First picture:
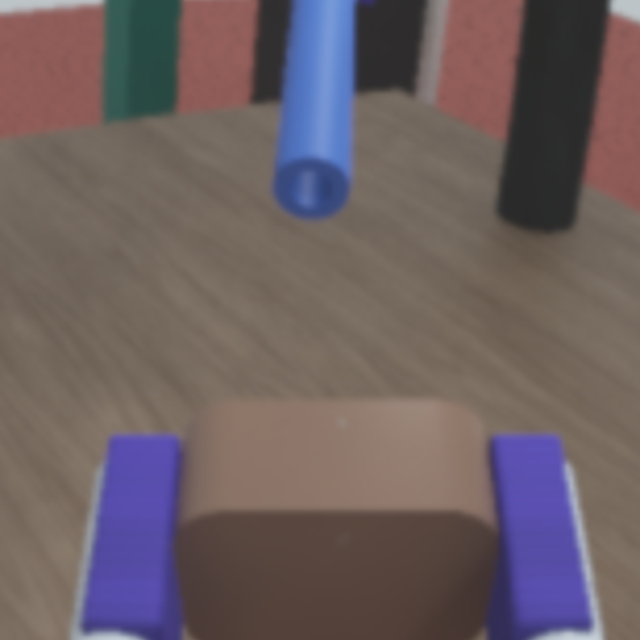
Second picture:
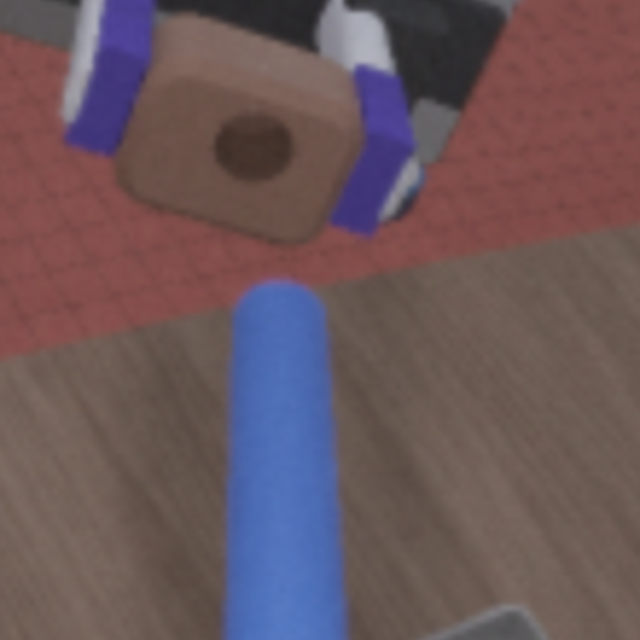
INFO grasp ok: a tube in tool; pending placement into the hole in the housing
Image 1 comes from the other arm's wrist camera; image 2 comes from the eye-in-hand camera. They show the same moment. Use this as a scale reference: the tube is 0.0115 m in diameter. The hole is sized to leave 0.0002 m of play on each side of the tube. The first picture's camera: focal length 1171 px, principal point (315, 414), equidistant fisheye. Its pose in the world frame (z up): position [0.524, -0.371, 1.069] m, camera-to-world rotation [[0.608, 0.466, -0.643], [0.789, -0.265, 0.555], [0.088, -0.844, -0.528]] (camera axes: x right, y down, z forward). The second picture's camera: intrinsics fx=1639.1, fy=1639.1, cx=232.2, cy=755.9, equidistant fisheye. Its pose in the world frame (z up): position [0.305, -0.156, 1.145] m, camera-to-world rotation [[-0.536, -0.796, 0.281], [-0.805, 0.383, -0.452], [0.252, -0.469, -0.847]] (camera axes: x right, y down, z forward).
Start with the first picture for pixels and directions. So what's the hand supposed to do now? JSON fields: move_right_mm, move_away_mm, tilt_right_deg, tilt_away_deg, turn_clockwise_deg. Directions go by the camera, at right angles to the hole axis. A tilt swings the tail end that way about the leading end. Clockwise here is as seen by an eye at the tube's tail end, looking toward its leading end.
{"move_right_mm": 1.5, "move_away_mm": 1.9, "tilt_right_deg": -2, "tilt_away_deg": 2, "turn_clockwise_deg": 0}
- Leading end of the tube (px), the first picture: (311, 189)
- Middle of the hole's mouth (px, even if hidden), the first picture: (322, 449)
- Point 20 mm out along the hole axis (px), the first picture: (322, 335)
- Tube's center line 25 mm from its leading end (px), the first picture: (317, 99)
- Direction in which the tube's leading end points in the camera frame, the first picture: [-0.04, 0.73, -0.68]
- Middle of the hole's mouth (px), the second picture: (253, 148)
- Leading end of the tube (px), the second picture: (279, 322)
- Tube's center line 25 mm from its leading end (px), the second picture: (281, 436)
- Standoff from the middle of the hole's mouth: 50.5 mm
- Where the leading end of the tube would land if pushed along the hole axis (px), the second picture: (267, 140)
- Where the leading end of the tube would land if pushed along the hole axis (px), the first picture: (309, 438)
